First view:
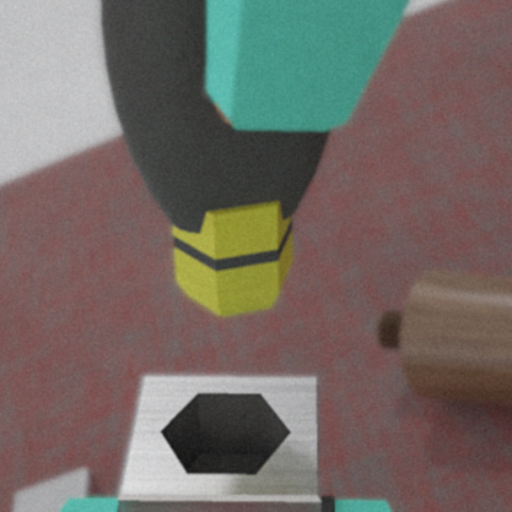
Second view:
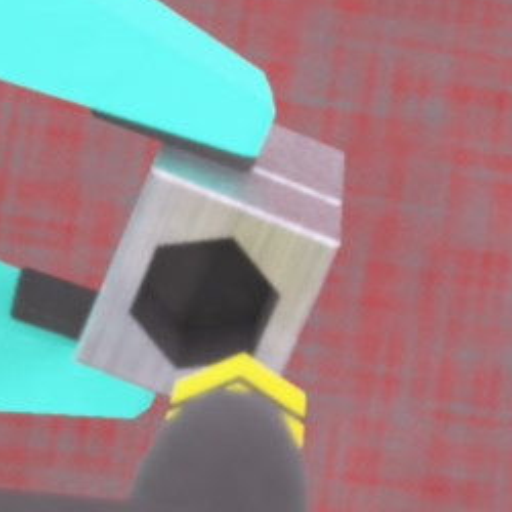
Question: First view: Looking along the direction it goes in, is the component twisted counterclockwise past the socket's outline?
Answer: Yes.
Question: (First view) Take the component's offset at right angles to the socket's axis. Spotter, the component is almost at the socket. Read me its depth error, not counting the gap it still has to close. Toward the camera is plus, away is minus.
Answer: -5.1 mm
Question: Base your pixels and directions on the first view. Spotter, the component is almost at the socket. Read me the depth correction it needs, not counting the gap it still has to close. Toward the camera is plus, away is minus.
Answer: +5.1 mm
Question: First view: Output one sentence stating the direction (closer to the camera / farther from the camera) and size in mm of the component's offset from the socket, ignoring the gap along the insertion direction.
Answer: The component is 5.1 mm farther from the camera.
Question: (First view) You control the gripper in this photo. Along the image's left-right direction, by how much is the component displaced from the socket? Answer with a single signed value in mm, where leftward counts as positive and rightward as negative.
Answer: -1.8 mm
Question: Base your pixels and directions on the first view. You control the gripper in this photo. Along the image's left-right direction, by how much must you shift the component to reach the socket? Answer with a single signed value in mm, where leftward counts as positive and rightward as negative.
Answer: +1.8 mm
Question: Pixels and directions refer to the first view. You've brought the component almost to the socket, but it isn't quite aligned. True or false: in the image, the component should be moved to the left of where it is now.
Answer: True
